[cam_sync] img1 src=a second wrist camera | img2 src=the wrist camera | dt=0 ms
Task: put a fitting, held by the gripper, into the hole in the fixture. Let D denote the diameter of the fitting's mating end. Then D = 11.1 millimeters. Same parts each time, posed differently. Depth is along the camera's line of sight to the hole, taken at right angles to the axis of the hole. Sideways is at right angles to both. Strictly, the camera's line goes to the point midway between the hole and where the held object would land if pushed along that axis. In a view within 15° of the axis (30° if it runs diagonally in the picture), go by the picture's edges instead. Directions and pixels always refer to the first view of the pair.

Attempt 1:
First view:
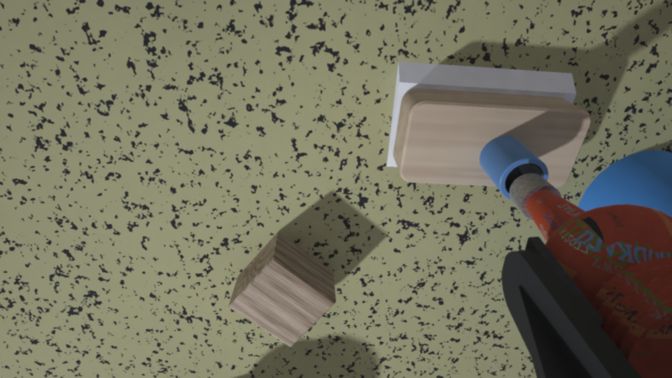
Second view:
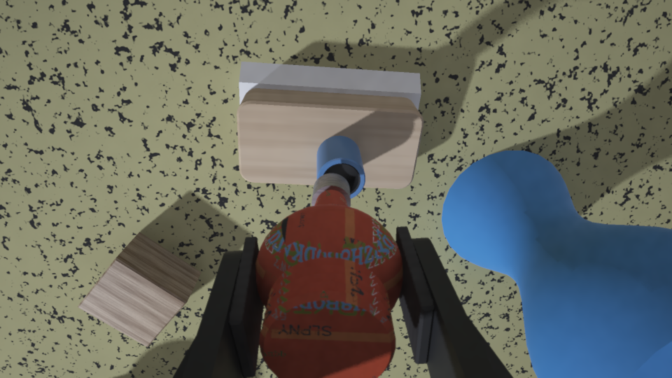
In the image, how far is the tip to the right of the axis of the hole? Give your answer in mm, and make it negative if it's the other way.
-1.2
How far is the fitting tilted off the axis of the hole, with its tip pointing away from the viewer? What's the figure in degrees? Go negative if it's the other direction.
5
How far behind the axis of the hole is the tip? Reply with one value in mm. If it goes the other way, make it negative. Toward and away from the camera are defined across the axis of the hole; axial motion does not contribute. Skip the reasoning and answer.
-3.7
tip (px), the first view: [527, 189]
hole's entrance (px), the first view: [524, 180]
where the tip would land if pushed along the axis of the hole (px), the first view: [514, 176]

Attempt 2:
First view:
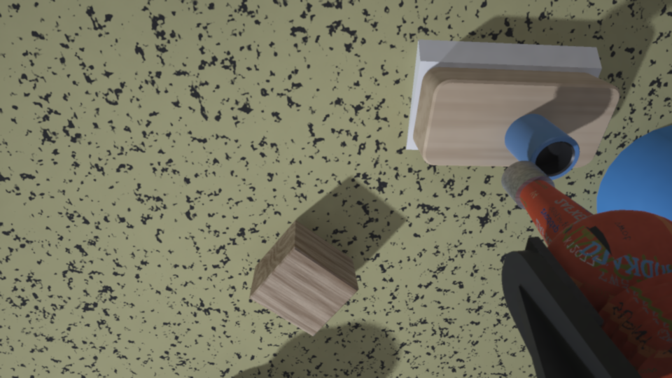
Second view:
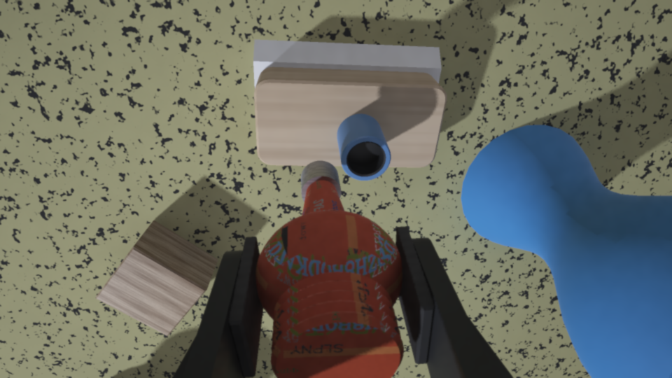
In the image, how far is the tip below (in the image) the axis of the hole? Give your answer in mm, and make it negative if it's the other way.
10.6
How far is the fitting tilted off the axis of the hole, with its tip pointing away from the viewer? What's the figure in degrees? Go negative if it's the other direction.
-1
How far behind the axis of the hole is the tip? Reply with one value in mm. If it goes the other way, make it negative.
-10.5
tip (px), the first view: [518, 176]
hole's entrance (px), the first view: [554, 159]
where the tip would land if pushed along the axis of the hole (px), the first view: [508, 164]

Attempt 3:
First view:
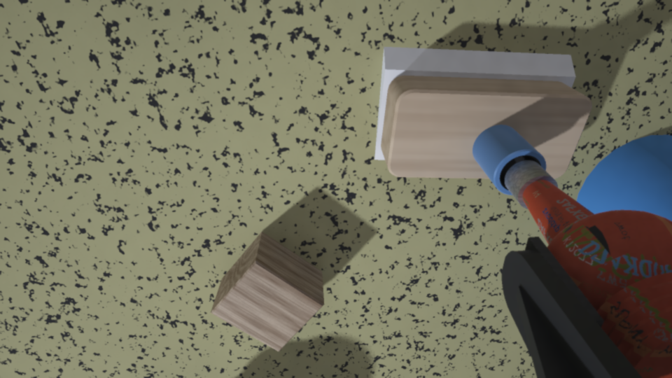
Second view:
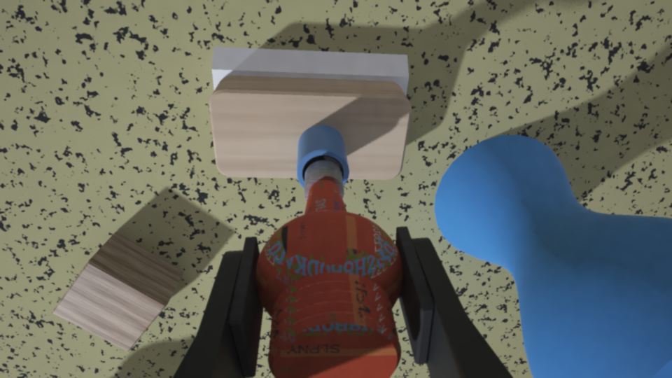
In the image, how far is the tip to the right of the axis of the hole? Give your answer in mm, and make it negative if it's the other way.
0.0
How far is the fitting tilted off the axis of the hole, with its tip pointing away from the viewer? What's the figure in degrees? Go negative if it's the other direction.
0
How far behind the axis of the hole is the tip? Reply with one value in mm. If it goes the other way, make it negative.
0.0
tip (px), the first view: [522, 175]
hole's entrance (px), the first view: [520, 173]
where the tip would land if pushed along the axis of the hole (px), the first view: [520, 173]

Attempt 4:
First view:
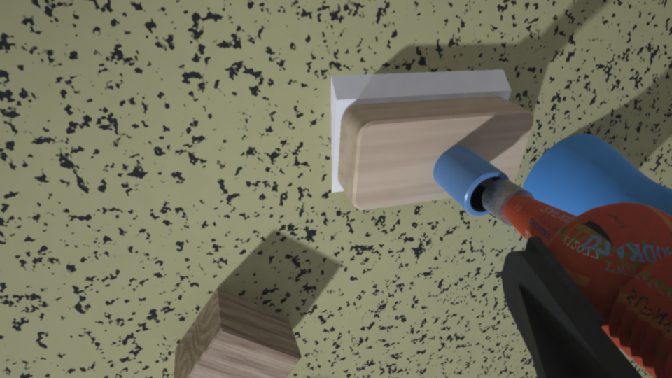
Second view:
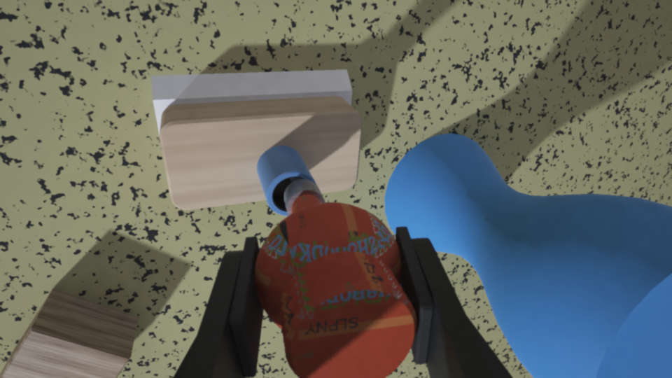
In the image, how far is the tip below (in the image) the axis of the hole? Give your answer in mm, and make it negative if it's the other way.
-1.6
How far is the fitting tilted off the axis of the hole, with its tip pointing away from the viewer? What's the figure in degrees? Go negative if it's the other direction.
10
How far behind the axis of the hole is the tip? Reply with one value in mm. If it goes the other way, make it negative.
2.1
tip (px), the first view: [497, 195]
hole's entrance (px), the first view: [488, 194]
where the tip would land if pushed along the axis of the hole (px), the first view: [495, 193]

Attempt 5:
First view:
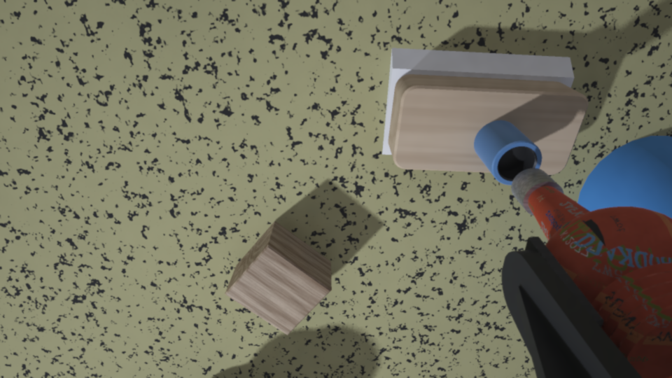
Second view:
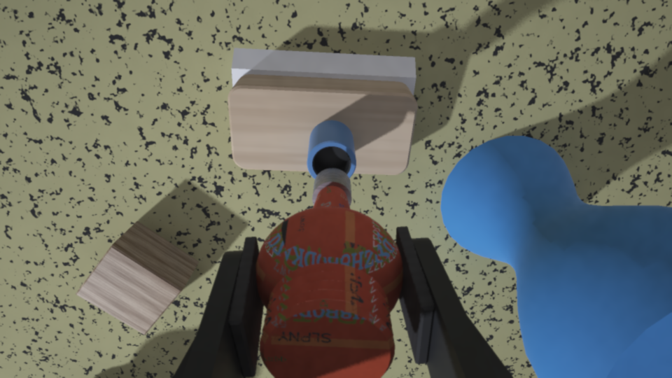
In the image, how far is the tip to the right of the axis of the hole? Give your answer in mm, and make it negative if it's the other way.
-1.3
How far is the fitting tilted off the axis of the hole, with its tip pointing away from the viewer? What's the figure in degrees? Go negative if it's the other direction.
3
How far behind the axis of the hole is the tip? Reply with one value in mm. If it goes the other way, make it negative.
1.5
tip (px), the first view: [529, 184]
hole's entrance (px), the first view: [517, 164]
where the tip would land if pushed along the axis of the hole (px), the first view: [516, 169]
